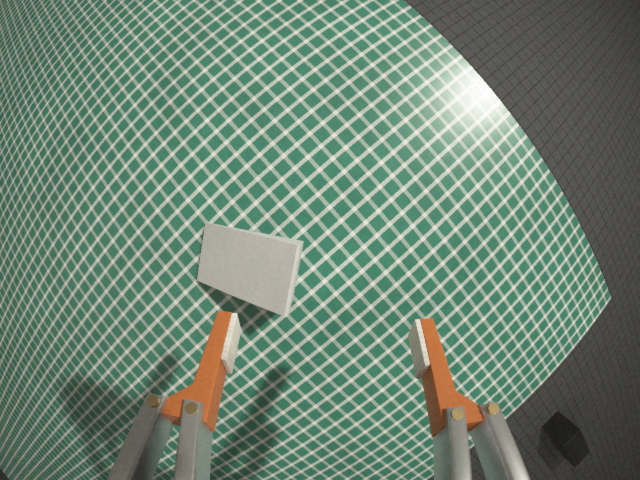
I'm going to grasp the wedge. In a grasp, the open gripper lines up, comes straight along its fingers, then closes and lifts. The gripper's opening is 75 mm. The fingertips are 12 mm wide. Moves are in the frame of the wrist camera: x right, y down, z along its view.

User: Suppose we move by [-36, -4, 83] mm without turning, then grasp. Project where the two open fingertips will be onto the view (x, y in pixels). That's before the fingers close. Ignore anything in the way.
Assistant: [219, 283] and [325, 289]

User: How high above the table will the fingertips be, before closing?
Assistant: 9 mm

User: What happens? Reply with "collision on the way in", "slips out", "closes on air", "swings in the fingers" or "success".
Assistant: collision on the way in

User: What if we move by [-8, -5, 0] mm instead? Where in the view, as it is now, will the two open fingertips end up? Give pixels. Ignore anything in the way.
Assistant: [222, 308] and [394, 316]

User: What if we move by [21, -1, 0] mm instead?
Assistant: [287, 320] and [454, 322]

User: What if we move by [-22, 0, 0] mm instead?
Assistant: [192, 318] and [361, 329]

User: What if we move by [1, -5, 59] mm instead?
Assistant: [265, 289] and [386, 293]

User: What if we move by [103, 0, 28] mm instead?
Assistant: [446, 305] and [548, 301]

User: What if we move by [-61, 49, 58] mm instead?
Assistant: [179, 364] and [287, 375]

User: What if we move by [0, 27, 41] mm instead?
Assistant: [259, 347] and [389, 352]

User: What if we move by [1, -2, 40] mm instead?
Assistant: [258, 299] and [392, 304]
